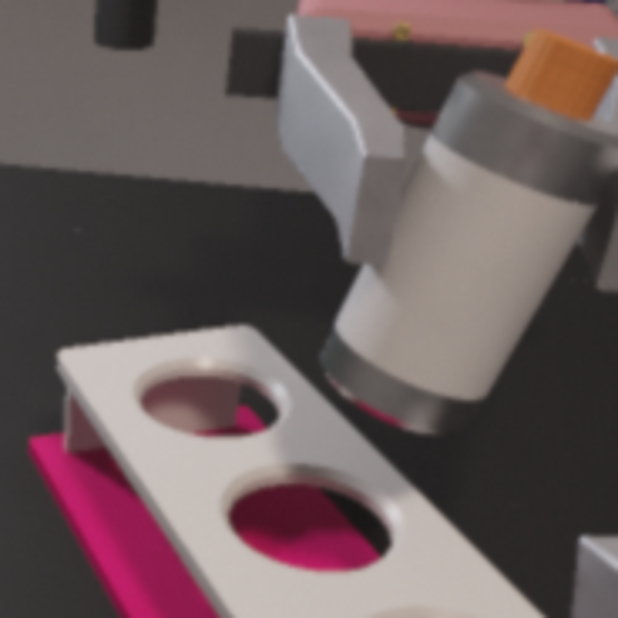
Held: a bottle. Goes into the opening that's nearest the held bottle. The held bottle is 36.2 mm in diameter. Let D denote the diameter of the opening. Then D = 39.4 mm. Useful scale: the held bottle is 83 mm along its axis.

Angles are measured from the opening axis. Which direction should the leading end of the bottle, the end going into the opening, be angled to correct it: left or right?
right
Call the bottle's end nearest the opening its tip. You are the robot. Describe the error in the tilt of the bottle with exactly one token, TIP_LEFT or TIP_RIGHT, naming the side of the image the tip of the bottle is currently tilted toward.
TIP_LEFT
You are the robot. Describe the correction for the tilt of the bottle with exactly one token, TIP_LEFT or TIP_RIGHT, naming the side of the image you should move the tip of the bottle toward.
TIP_RIGHT
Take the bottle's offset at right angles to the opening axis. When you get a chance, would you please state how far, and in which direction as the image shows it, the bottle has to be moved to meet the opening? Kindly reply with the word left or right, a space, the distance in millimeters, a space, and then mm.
left 12.3 mm
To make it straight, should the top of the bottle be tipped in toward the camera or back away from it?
It should be tipped 9 degrees in toward the camera.
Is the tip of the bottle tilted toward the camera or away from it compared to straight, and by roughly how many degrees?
Toward the camera, 9°
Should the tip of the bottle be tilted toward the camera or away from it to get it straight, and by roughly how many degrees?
Away from the camera, 9°
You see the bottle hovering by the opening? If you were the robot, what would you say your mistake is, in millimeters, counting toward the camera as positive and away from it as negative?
-10.8 mm
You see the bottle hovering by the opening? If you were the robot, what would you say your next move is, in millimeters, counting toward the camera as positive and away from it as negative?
+10.8 mm
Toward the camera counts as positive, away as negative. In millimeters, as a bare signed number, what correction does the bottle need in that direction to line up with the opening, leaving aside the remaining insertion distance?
10.8
